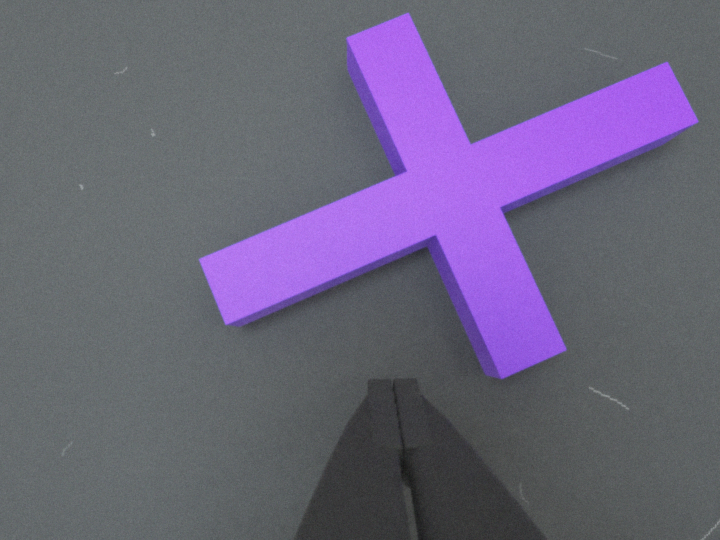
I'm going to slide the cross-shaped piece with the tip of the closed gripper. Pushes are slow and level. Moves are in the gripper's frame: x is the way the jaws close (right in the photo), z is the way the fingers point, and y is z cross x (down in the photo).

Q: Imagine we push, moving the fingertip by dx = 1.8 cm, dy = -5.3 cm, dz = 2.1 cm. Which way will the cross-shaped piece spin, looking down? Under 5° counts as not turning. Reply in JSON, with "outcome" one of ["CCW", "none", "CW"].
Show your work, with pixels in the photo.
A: The push goes from (392, 395) to (450, 183).
In the photo, it goes mostly up.
The center of mass is at (447, 197). Projected to the push's height, it's at (450, 193).
The push's line passes through the center of mass.
Pushing up, through the center of mass, slides it with almost no turn.
Answer: {"outcome": "none"}

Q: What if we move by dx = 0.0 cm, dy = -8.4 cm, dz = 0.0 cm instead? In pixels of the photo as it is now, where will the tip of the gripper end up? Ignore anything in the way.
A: (391, 62)
